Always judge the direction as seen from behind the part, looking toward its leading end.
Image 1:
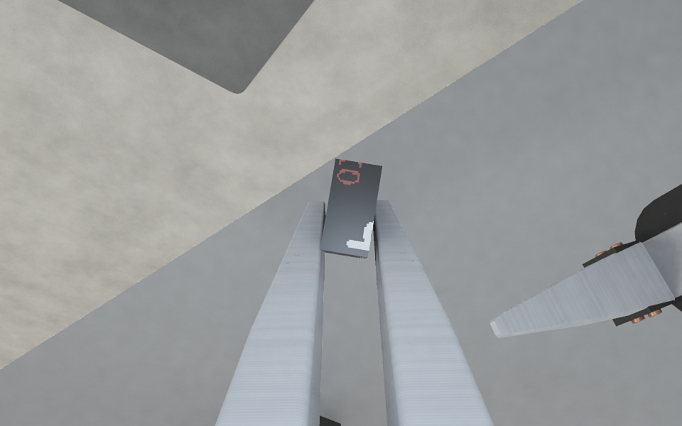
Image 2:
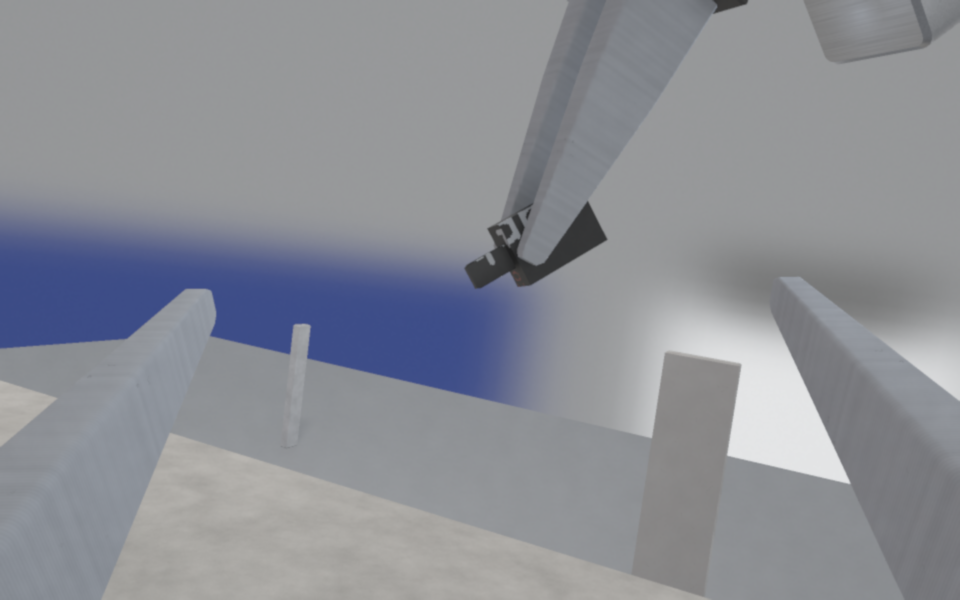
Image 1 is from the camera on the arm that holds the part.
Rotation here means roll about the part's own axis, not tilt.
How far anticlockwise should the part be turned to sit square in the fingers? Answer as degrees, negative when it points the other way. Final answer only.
10.4
